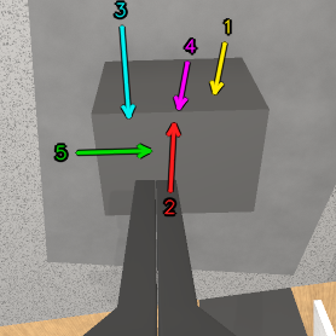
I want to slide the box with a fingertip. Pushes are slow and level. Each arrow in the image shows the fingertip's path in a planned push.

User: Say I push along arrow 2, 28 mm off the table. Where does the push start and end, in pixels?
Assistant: From (170, 190) to (174, 124)

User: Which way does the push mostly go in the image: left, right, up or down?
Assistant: up

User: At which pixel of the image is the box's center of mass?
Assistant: (176, 133)

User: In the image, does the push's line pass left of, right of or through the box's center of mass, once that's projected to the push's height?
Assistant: Through it

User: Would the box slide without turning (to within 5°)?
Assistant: Yes.
